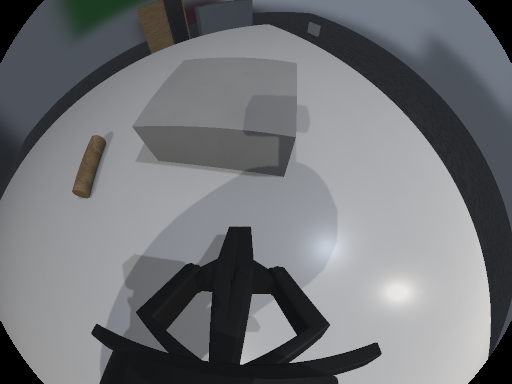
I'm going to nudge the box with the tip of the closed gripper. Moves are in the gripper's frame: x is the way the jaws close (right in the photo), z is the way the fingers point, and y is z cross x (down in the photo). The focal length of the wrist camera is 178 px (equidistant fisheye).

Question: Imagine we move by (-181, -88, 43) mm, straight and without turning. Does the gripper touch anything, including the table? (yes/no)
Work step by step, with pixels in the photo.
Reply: Path of the gripper's tip: (240, 233) to (85, 128)
Height above the table: 24 mm to 53 mm
Nothing is in the way.
Answer: no
